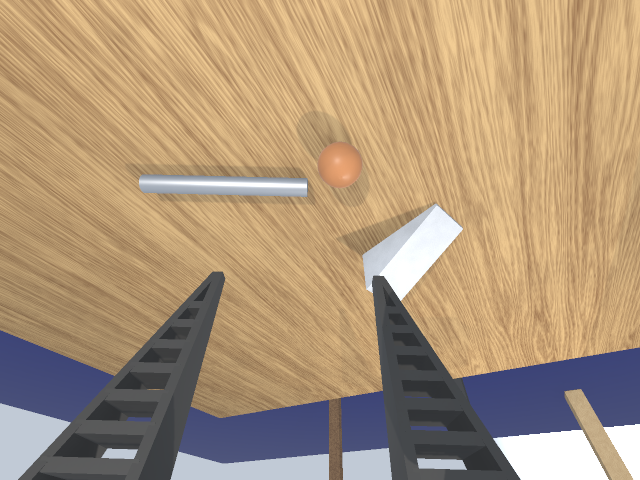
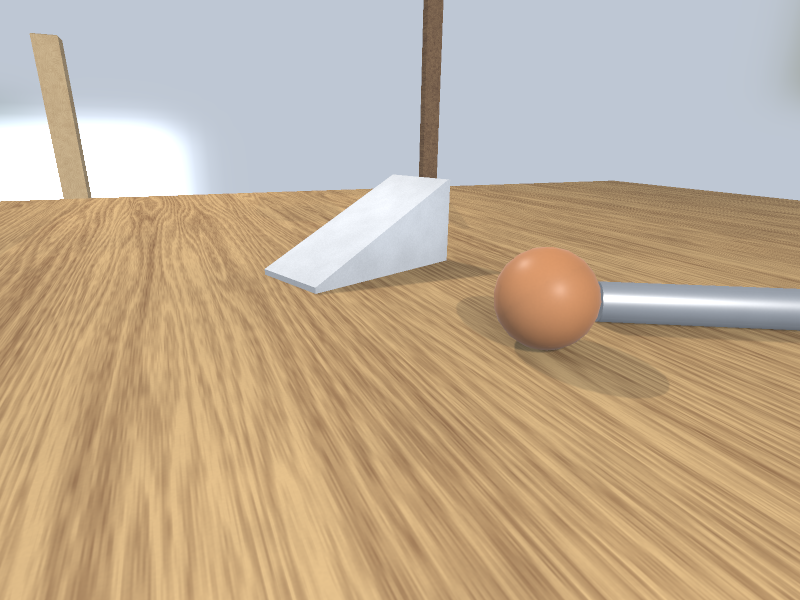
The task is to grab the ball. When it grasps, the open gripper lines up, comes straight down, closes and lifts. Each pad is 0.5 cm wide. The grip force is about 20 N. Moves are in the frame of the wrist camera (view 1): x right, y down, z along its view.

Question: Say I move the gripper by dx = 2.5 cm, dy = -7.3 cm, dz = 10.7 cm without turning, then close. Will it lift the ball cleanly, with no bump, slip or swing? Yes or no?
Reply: Yes

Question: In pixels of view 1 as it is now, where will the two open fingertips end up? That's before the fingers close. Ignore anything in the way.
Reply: (299, 166) and (379, 168)

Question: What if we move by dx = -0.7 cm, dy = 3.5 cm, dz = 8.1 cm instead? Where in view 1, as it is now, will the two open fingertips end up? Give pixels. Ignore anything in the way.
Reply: (251, 310) and (342, 312)

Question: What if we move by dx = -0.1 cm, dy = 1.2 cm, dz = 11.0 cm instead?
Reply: (267, 274) and (347, 276)

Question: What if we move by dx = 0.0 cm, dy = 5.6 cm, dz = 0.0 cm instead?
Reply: (224, 403) and (372, 408)

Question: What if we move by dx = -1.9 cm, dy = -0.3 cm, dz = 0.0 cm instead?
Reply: (179, 269) and (328, 273)

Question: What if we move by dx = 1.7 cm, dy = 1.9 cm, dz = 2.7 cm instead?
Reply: (273, 305) and (395, 309)

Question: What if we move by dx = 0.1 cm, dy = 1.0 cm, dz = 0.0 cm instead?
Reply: (226, 298) and (374, 302)

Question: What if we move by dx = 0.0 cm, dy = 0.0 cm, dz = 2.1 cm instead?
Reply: (237, 270) and (365, 273)

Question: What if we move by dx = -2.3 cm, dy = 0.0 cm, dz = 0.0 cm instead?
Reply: (170, 275) and (318, 279)
